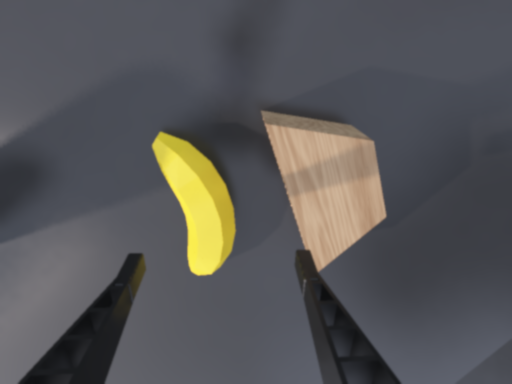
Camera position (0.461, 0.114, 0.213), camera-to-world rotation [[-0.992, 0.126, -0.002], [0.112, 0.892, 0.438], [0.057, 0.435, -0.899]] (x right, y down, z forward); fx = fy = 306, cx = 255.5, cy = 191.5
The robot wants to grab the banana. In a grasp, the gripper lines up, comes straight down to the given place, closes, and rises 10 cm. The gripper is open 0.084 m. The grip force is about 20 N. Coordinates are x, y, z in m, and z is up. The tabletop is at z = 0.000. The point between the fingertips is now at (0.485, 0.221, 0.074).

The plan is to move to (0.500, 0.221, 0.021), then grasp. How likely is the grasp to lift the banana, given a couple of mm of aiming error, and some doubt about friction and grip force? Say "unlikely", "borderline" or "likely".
borderline

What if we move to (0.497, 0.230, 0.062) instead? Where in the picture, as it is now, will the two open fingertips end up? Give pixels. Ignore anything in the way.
(134, 262) and (273, 259)

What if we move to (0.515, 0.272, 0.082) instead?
(115, 343) and (254, 337)

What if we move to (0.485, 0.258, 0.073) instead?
(161, 308) and (298, 304)

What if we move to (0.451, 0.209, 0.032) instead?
(207, 199) and (332, 197)

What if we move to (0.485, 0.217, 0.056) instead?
(151, 237) and (289, 235)

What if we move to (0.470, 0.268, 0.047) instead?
(193, 286) and (312, 283)

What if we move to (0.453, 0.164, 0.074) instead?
(178, 156) and (352, 155)

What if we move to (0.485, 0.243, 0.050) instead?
(163, 264) and (290, 261)
